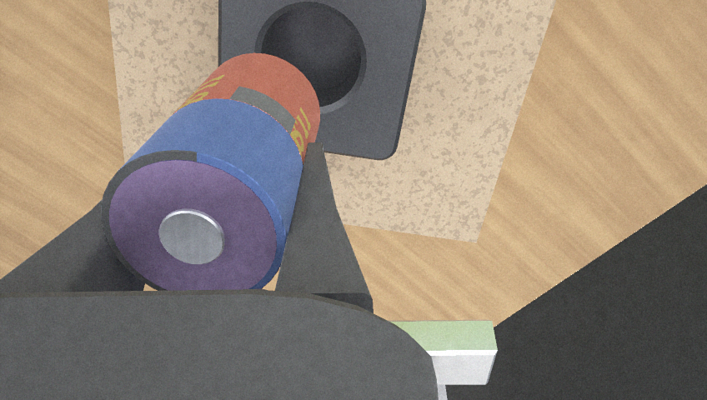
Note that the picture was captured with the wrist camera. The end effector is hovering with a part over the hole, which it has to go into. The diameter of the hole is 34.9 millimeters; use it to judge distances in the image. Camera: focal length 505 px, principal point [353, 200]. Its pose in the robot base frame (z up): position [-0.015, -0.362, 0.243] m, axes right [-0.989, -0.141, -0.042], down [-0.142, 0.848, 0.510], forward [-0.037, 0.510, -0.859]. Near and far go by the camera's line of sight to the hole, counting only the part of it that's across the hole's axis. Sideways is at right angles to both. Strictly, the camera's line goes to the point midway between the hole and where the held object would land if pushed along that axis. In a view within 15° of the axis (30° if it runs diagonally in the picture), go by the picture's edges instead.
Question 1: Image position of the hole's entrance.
[310, 61]
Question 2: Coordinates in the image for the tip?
[262, 111]
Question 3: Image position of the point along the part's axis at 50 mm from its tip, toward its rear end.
[211, 203]
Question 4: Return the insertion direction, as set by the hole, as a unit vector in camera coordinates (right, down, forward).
[0.04, -0.51, 0.86]
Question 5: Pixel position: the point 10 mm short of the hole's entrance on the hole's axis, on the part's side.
[306, 69]
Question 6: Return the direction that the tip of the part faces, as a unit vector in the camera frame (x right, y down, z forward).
[0.04, -0.51, 0.86]
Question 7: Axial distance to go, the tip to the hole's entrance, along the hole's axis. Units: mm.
39.5 mm
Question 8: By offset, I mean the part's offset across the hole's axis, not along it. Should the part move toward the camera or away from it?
toward
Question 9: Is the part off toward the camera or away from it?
away
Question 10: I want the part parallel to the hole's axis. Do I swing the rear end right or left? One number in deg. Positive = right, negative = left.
0
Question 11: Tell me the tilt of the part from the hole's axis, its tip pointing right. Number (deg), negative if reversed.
0
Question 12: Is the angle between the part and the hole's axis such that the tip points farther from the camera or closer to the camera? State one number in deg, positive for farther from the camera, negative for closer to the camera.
0
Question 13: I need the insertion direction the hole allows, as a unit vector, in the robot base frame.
[0.00, 0.00, -1.00]
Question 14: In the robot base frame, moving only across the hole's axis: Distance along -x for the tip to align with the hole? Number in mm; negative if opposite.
8.7
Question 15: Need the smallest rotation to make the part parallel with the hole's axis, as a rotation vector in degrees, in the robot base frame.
[0, 0, 0]
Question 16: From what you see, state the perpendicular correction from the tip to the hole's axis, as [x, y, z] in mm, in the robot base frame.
[-8.7, -4.8, 0.0]
